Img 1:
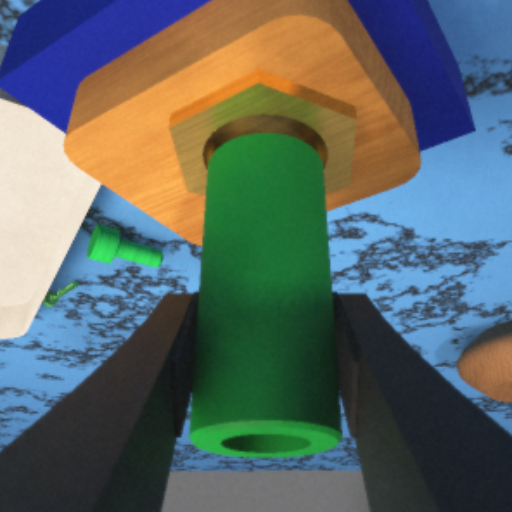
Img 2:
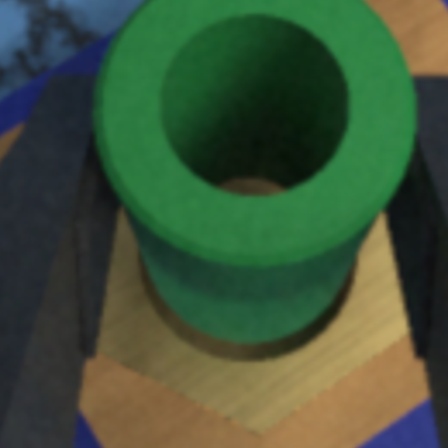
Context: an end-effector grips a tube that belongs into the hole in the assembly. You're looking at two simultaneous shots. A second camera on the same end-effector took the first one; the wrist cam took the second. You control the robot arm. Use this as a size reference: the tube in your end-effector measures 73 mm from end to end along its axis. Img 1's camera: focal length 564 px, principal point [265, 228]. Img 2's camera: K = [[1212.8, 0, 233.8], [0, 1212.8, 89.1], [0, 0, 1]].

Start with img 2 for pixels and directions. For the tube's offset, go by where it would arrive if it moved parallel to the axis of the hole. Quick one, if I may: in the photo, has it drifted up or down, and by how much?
Up, 1.3 mm
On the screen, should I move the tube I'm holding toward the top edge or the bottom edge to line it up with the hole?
bottom
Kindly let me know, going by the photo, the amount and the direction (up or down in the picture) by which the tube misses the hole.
Up, 1.3 mm
